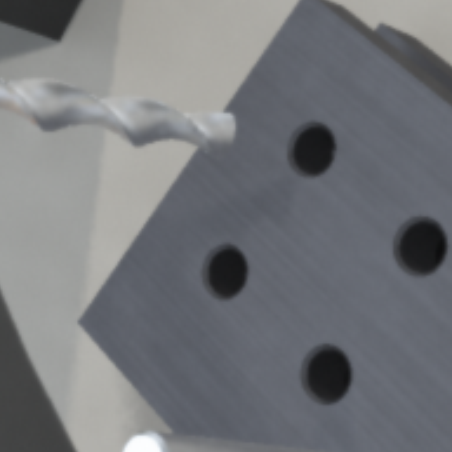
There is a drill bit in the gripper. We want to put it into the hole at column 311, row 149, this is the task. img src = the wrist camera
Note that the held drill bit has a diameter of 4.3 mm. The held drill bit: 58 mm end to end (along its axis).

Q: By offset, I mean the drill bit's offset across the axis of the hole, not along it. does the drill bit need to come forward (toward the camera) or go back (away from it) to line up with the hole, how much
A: back, 5 mm

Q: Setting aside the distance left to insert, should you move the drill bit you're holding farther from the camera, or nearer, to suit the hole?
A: Farther

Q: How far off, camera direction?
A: 5 mm too close to the camera.

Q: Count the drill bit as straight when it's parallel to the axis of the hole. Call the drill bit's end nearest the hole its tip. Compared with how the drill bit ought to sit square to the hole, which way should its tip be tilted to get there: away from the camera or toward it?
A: Away from the camera

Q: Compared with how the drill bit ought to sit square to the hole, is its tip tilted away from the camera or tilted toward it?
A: Toward it

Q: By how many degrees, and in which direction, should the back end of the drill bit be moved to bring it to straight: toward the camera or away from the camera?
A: 3°, toward the camera

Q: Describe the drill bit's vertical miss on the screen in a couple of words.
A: Too far down

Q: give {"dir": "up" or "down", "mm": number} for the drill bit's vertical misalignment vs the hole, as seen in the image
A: {"dir": "down", "mm": 1}

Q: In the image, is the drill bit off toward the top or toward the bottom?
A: Bottom

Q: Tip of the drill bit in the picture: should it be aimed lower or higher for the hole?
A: lower

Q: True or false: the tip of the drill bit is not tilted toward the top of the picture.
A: False

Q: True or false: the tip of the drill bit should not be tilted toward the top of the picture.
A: True
